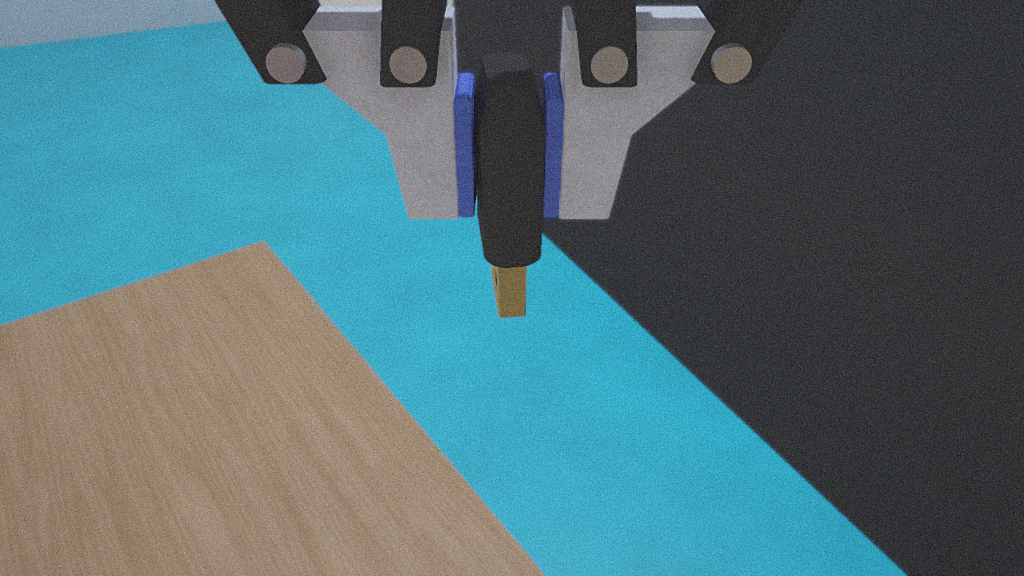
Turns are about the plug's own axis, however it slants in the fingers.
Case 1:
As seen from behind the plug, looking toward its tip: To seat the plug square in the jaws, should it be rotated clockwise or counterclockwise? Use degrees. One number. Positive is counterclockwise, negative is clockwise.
-7
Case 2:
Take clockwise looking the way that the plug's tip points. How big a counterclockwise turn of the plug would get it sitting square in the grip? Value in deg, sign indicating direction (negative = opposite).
-7
